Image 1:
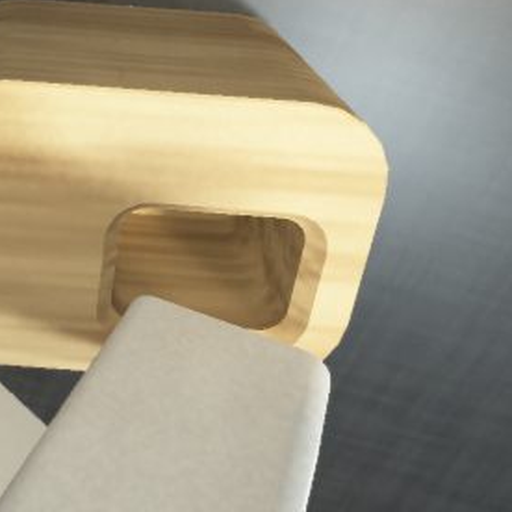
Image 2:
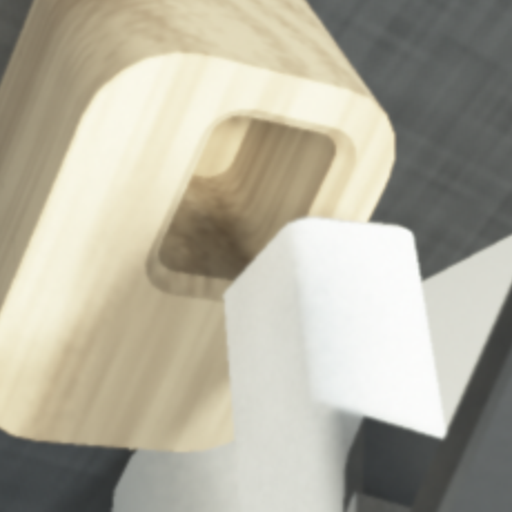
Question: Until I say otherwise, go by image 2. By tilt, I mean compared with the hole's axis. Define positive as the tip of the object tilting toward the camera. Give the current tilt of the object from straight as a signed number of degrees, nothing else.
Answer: 22
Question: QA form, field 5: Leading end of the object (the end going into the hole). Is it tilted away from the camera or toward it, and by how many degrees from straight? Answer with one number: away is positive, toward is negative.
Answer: -22°
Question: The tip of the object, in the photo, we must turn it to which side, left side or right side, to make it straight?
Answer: left
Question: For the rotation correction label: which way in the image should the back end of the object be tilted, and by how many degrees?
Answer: Right, 19°
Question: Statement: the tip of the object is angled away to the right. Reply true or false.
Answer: true
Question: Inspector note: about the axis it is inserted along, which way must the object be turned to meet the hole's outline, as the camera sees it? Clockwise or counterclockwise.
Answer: clockwise
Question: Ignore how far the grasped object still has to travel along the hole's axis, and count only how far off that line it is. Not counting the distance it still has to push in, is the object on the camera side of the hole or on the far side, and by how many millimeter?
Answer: On the far side, 4 mm.
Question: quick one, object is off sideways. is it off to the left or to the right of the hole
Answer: to the right
